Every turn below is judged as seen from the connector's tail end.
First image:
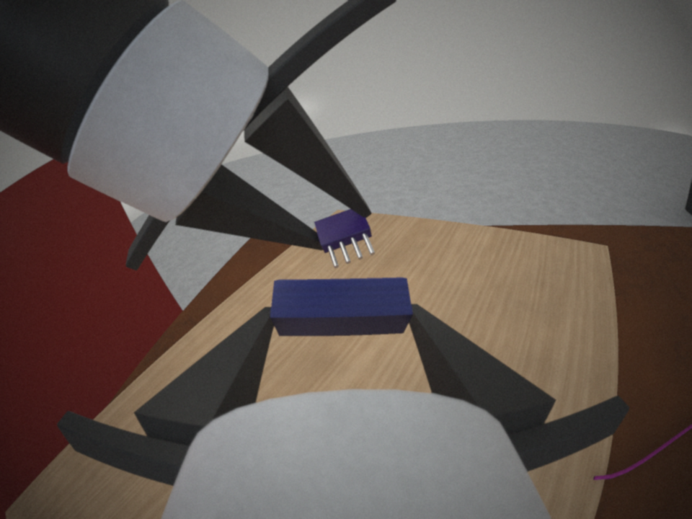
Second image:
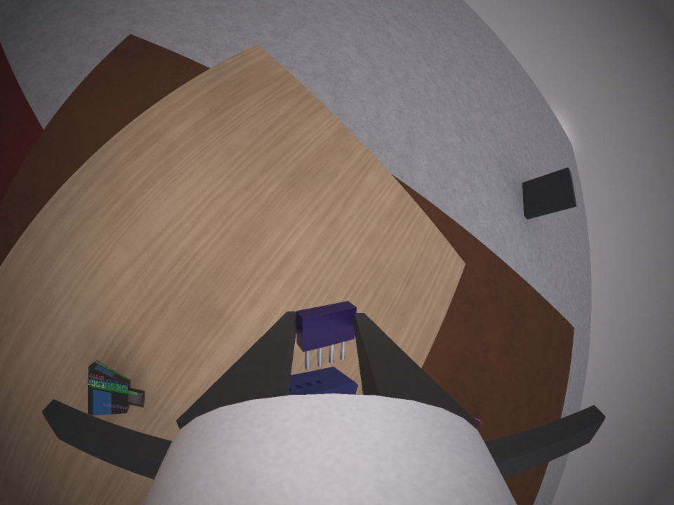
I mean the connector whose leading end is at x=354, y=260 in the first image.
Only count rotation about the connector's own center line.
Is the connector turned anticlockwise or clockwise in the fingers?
anticlockwise
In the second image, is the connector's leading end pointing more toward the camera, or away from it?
away
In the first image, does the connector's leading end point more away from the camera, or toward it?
toward
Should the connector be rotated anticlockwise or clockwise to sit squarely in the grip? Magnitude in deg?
27 degrees clockwise
